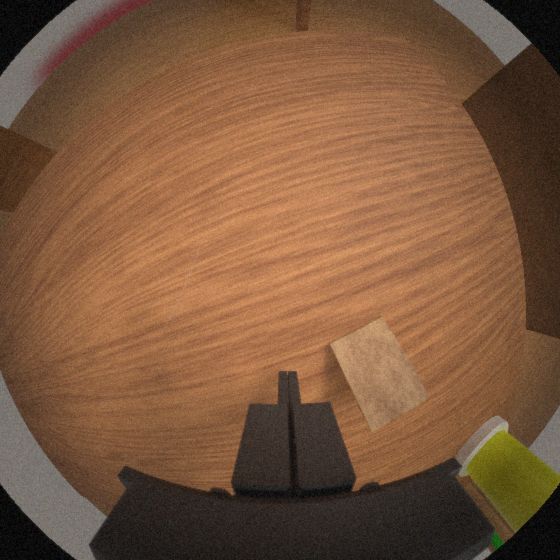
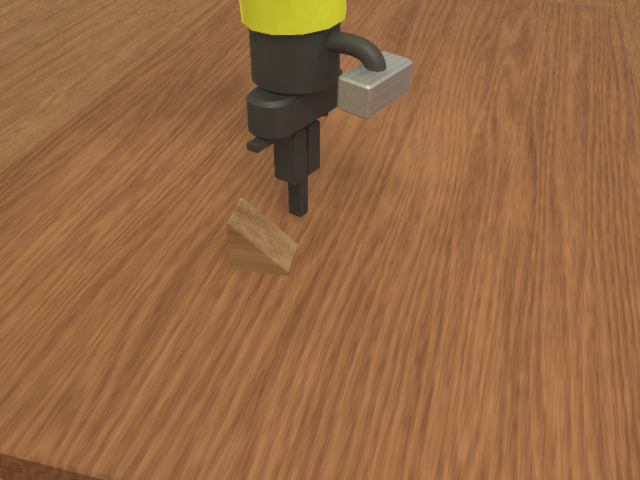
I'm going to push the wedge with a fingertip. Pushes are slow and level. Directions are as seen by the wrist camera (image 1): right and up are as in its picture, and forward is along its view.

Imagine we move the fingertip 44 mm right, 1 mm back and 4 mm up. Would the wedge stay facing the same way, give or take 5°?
No.

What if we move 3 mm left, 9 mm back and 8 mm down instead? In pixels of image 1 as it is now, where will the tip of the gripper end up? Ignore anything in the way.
[283, 398]

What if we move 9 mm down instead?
[287, 393]

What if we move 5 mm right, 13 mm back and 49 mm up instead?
[300, 296]

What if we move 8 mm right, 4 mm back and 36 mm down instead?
[300, 430]

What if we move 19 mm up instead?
[288, 348]
